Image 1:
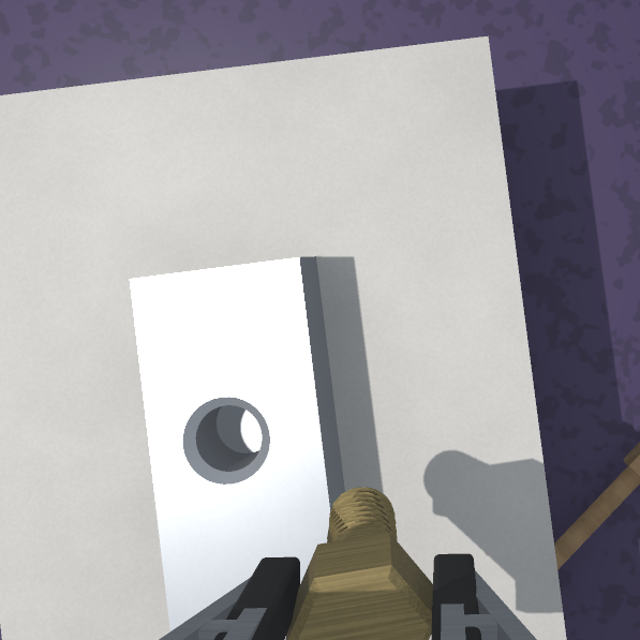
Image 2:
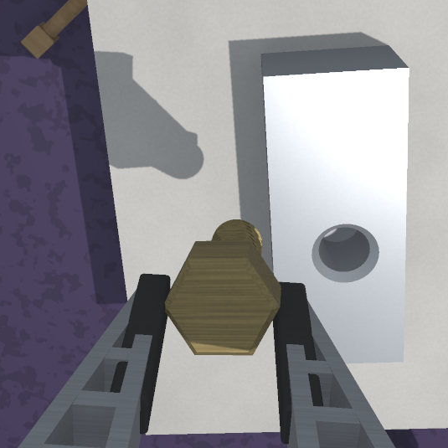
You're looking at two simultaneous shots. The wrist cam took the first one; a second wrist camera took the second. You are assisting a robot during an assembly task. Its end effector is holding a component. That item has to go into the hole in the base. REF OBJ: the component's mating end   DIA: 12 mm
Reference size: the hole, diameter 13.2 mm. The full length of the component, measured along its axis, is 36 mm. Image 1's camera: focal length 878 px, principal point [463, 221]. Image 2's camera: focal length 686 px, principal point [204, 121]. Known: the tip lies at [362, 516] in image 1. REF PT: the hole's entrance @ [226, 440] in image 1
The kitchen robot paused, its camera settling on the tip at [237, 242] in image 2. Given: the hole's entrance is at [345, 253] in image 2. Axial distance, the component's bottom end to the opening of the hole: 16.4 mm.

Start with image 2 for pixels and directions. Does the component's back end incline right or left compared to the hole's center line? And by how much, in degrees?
3 degrees left

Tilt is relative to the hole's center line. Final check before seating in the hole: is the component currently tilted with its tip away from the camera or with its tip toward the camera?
It is tilted with its tip 11° away from the camera.

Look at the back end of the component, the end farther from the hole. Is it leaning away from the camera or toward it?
Toward it

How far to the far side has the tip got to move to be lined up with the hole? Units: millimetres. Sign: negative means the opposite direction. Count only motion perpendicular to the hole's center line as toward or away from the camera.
16.0

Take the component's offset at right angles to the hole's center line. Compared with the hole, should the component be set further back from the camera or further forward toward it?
Further back

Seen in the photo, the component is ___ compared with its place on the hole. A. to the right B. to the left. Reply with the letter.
B

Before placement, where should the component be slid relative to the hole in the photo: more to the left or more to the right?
It should be slid more to the right.

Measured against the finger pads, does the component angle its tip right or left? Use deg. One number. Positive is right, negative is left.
5

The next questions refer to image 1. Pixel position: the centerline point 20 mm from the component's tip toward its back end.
[362, 575]

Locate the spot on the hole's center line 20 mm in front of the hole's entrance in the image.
[198, 465]

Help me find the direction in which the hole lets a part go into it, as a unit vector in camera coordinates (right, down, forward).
[-0.02, 0.03, 1.00]

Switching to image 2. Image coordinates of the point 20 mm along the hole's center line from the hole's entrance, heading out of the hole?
[357, 298]

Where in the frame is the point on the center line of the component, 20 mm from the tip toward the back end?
[228, 275]

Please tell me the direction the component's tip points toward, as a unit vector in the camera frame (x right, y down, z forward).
[0.13, -0.16, 0.98]

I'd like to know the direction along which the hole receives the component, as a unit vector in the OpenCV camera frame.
[0.05, -0.33, 0.94]

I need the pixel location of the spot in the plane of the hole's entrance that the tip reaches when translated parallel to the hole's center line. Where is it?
[237, 210]

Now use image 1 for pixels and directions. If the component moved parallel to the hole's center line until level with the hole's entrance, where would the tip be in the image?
[369, 491]

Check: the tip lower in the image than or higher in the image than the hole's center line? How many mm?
10.2 mm lower

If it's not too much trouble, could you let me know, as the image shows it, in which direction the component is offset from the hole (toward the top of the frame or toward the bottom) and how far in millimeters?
Toward the bottom of the frame, 10.2 mm
